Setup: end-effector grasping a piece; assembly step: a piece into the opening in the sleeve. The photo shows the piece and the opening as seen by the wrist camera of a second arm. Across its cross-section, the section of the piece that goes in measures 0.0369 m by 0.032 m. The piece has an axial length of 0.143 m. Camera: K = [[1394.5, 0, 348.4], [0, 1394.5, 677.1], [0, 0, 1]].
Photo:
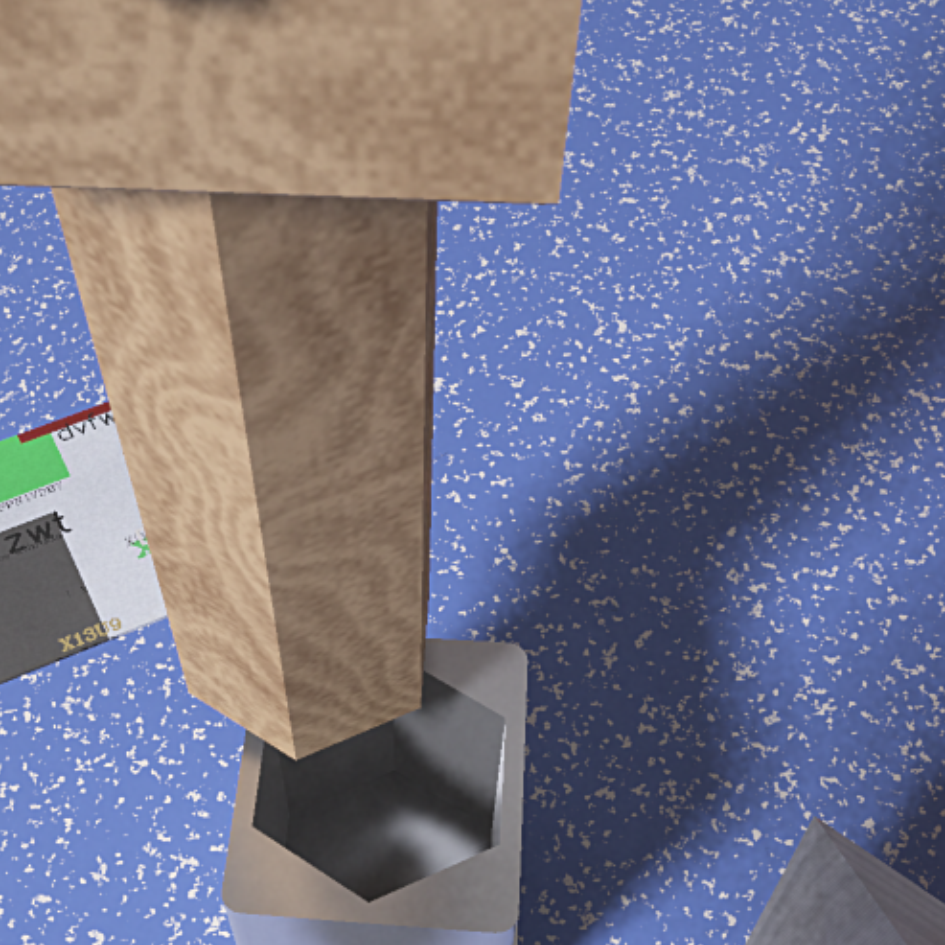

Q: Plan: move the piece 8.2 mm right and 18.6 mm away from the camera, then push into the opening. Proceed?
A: Not yet. That move goes the wrong way. Move the piece 8.2 mm right and 18.6 mm towards the camera. Then guide it straight in.
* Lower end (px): (311, 643)
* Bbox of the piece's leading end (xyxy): [191, 542, 428, 753]
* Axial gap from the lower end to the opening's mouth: 4.4 mm
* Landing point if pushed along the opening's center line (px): (312, 659)
